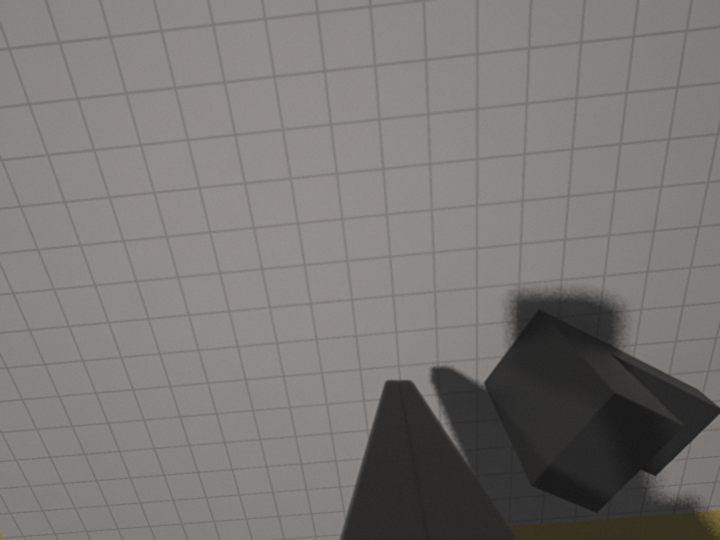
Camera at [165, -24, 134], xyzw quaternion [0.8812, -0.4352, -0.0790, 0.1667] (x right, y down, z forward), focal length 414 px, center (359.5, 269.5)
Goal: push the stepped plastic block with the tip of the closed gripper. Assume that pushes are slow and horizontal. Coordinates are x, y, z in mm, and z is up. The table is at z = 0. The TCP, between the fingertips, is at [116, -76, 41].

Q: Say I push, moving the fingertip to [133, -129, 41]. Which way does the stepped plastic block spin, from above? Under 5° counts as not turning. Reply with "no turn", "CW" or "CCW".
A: no turn

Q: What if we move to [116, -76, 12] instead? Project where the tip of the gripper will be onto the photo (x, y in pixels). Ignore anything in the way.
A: [390, 332]

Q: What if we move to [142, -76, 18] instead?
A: [444, 283]

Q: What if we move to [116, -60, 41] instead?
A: [353, 357]

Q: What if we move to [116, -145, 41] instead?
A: [571, 499]
